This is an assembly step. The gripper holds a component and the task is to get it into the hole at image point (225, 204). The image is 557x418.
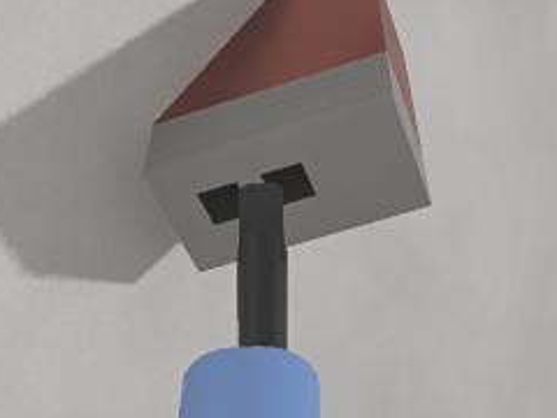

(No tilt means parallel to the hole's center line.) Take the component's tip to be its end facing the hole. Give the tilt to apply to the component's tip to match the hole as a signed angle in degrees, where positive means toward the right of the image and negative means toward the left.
+2°
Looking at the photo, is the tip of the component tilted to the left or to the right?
To the left.
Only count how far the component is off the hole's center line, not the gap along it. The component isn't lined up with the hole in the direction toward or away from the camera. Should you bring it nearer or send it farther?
Farther
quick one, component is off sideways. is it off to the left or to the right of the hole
to the right
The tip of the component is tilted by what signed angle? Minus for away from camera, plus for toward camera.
+7°
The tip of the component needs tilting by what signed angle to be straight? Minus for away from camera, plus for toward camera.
-7°
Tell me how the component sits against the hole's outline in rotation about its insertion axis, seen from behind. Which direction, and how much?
Clockwise, 20 degrees
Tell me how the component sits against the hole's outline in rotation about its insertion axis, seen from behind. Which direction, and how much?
Clockwise, 20 degrees
